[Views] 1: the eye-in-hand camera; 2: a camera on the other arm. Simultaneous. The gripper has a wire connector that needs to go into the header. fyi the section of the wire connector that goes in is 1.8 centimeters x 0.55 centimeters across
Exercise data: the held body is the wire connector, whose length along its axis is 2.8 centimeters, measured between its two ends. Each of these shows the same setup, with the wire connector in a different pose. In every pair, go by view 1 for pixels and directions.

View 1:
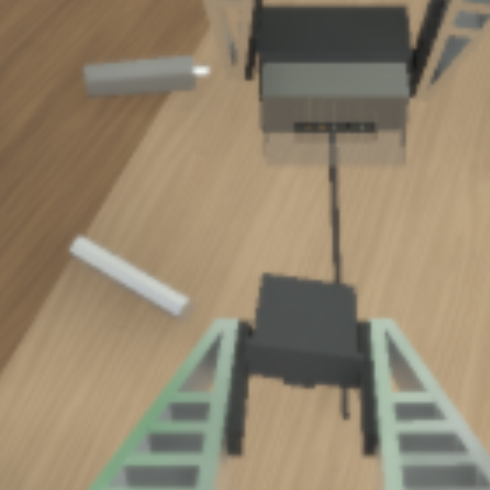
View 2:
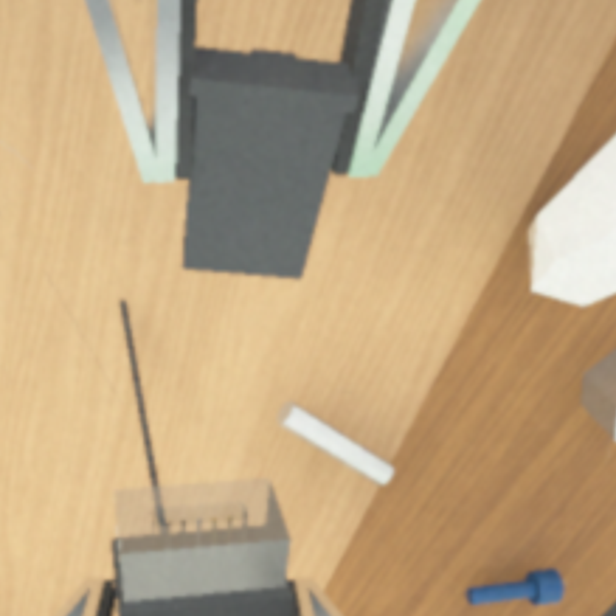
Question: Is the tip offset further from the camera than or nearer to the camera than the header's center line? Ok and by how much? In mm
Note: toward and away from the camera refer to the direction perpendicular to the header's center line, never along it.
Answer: 0.4 mm nearer
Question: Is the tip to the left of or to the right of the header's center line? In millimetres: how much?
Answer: 5.9 mm left
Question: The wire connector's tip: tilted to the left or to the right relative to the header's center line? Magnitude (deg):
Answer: 1 degree right
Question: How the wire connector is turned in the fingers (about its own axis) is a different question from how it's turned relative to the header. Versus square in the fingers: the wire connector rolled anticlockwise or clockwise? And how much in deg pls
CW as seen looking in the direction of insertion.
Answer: 8 degrees clockwise

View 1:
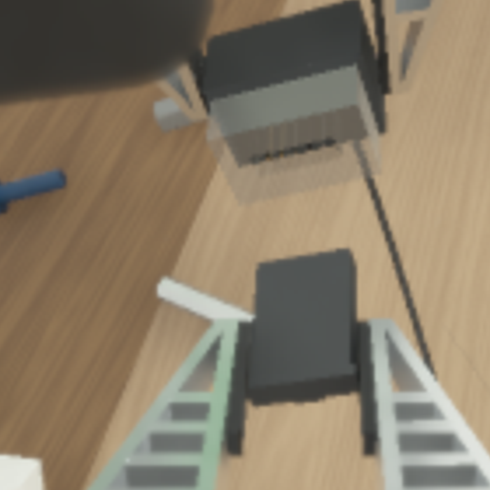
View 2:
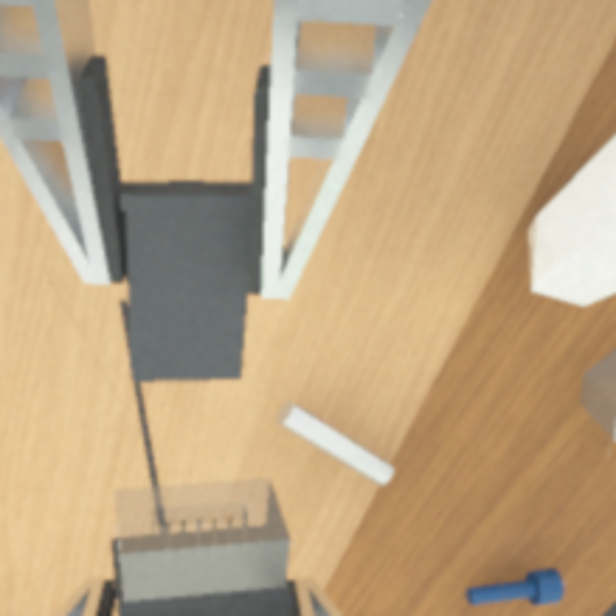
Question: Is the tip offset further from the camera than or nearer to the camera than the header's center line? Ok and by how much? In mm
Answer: 1.4 mm nearer
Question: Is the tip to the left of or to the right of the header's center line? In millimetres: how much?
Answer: 2.4 mm right
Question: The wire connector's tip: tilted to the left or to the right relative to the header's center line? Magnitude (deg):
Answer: 1 degree right
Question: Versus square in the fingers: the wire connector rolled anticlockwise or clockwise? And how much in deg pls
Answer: 15 degrees anticlockwise
